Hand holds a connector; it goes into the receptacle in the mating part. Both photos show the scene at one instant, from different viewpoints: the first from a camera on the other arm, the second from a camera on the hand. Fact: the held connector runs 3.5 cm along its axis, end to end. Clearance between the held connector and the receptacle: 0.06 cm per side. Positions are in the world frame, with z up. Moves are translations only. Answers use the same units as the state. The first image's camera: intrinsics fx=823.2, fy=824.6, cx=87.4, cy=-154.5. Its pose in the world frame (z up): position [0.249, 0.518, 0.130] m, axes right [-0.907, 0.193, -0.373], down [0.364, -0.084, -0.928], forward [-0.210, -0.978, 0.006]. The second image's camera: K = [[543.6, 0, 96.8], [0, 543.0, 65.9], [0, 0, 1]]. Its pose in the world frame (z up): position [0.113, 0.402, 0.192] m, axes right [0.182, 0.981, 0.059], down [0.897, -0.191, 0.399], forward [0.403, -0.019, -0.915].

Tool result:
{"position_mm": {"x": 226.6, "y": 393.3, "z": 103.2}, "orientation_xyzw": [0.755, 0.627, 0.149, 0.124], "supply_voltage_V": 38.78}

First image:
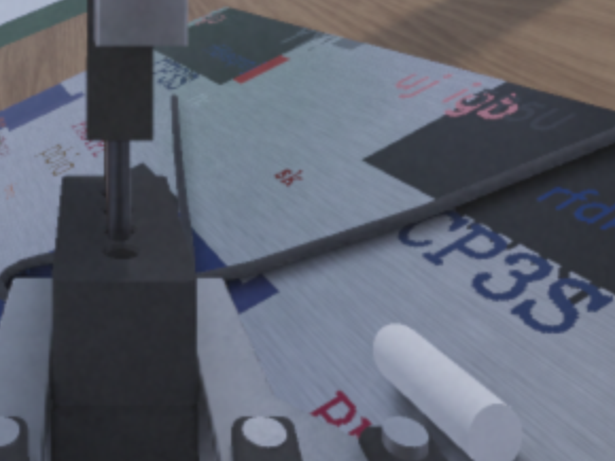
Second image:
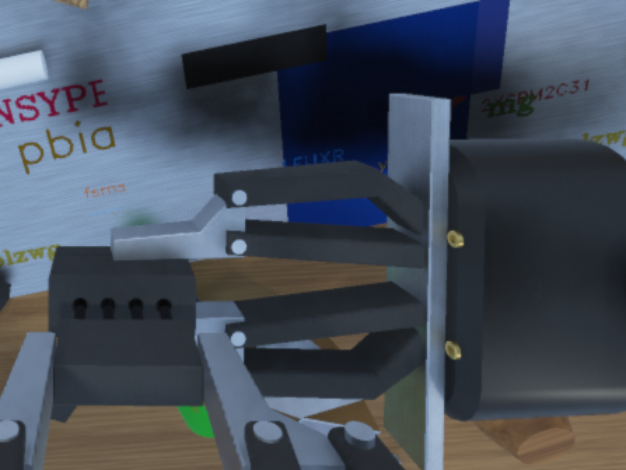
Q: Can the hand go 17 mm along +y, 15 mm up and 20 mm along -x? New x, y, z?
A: {"x": 206.6, "y": 410.3, "z": 118.2}
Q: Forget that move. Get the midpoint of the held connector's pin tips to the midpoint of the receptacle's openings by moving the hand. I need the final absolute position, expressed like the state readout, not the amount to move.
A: {"x": 227.0, "y": 393.3, "z": 101.2}
